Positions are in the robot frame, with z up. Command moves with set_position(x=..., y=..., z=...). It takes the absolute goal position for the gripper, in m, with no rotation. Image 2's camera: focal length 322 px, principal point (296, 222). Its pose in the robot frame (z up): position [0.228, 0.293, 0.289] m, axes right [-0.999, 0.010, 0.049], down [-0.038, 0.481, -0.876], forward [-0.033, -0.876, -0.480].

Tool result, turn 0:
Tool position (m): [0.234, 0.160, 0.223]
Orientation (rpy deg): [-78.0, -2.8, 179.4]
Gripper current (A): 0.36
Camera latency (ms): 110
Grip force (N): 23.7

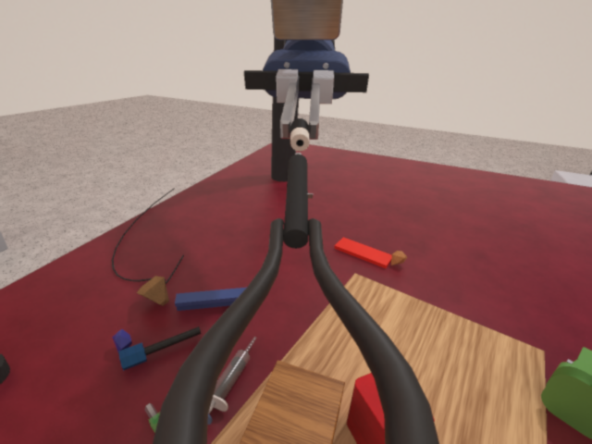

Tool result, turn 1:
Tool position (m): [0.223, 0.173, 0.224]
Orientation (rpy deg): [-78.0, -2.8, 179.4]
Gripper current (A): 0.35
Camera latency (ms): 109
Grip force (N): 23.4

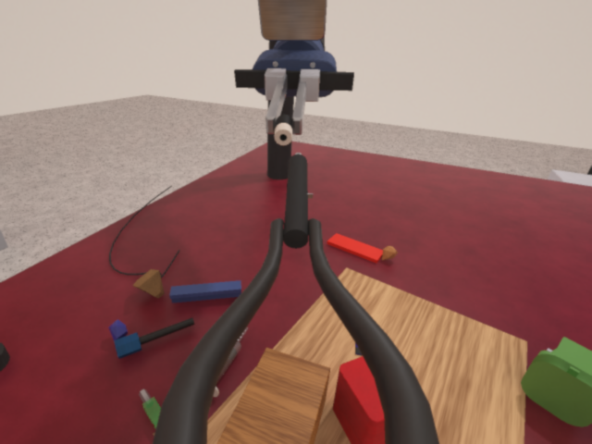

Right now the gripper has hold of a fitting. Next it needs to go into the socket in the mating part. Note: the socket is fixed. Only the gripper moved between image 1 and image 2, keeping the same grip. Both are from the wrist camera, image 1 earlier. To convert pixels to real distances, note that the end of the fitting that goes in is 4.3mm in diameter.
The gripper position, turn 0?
[0.234, 0.160, 0.223]

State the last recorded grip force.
23.4 N

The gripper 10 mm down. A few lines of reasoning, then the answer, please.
Now at [0.223, 0.173, 0.224]
Move by [0.000, 0.000, -0.010]
x: 0.223 + 0.000 = 0.223
y: 0.173 + 0.000 = 0.173
z: 0.224 - 0.010 = 0.214
So: set_position(x=0.223, y=0.173, z=0.214)
